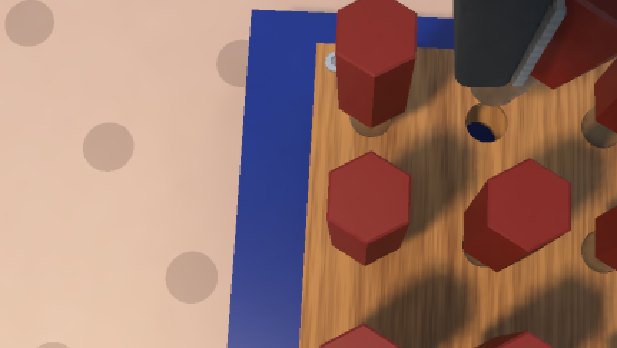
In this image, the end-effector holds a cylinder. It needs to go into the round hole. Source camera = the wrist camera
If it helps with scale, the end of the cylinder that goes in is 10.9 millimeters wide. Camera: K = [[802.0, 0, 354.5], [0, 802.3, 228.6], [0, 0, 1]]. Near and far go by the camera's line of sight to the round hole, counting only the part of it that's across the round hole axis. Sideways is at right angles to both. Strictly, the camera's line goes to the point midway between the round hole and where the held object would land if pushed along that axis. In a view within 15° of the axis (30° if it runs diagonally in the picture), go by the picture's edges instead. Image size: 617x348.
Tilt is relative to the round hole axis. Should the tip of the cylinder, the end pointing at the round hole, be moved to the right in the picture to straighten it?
Yes

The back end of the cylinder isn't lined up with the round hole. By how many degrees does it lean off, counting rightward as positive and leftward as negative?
+5.3°

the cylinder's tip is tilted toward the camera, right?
no

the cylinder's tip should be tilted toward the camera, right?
yes

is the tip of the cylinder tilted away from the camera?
yes

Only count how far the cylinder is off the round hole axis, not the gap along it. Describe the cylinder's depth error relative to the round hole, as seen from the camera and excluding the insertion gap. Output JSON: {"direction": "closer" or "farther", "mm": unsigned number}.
{"direction": "closer", "mm": 7}

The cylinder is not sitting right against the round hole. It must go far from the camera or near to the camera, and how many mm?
Far from the camera, by 7 mm.

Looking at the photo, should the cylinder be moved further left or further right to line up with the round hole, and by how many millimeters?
Further right, 3 mm
